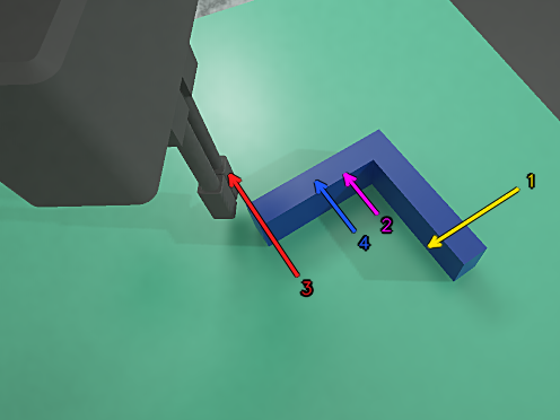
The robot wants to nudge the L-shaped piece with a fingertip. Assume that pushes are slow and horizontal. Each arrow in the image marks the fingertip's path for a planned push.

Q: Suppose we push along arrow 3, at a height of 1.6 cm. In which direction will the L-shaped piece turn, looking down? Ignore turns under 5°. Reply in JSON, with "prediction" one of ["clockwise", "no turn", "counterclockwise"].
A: {"prediction": "clockwise"}
